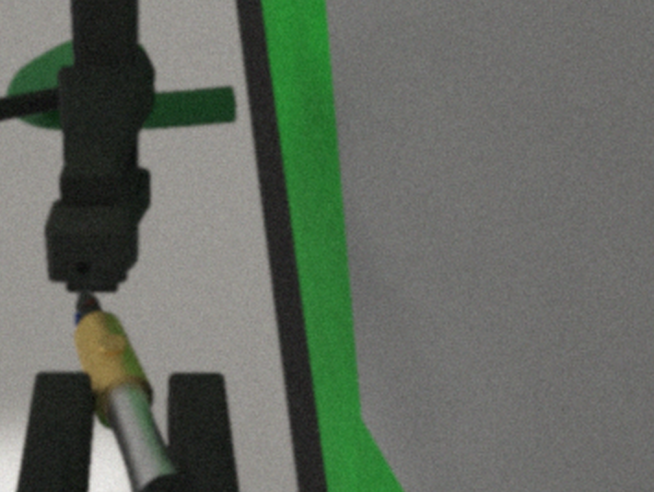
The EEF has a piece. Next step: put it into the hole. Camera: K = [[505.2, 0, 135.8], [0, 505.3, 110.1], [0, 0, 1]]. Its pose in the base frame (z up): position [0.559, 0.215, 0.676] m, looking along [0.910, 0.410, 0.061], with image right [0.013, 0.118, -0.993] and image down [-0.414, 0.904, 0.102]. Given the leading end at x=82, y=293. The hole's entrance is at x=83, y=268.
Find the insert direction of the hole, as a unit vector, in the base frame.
[1.00, 0.09, 0.01]

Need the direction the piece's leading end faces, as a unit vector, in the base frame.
[0.92, 0.21, 0.33]

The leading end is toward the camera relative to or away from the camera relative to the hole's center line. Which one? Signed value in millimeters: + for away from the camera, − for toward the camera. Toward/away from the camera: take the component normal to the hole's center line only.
0.4

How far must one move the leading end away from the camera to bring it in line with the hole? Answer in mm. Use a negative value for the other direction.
-0.4

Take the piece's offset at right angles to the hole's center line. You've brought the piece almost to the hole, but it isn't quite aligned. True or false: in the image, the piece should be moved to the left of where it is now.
True

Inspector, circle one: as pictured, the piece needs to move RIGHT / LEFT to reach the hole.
Left

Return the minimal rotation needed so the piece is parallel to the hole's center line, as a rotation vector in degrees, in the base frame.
[-2, 19, -8]

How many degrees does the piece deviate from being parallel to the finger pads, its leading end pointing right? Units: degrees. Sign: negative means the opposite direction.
-17.7

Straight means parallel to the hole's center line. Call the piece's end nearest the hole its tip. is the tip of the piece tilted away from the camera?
yes

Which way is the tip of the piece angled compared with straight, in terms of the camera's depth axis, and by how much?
Away from the camera, 13.0°

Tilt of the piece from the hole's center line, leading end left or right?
left

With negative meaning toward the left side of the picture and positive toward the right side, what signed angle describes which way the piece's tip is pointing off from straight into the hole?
-15.6°
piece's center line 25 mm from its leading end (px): x=103, y=345
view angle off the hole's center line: 37.2°
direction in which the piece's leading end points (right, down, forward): [-0.29, -0.15, 0.94]
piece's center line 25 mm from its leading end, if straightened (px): x=71, y=364
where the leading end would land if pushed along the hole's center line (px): x=86, y=270
